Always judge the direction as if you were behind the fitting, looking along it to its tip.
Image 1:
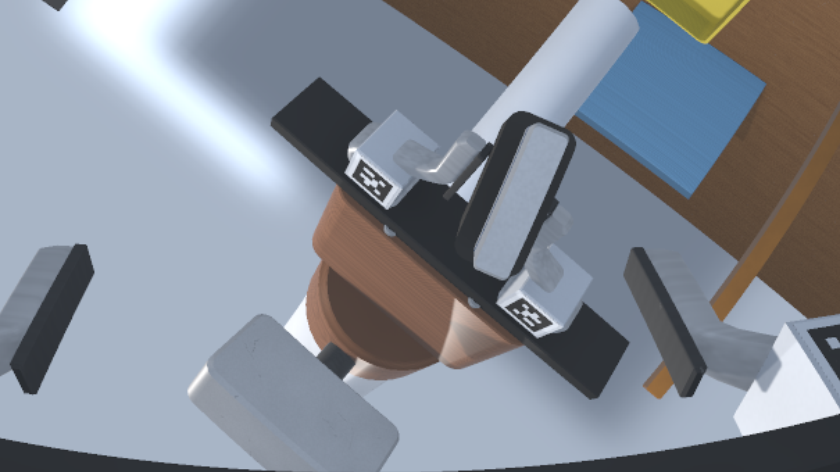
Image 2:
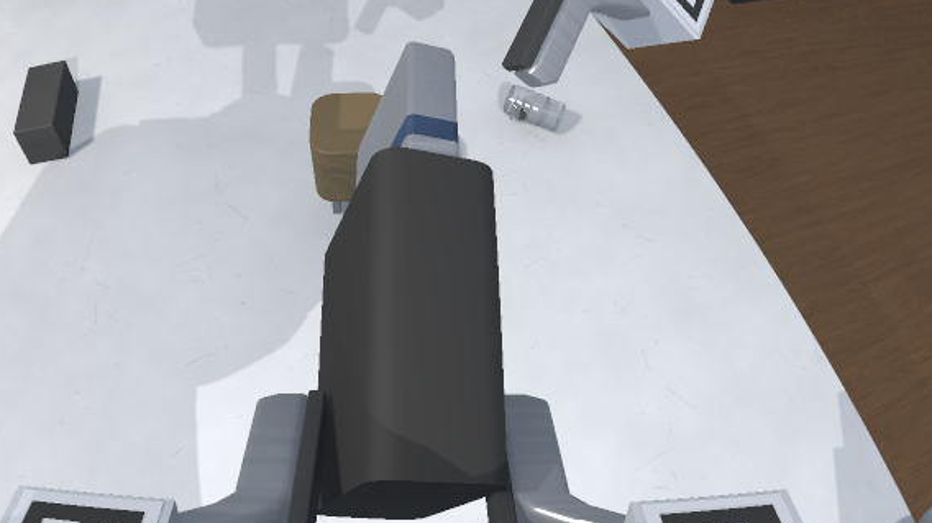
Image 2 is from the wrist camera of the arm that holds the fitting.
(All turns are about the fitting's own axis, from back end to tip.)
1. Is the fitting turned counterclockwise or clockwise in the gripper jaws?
clockwise
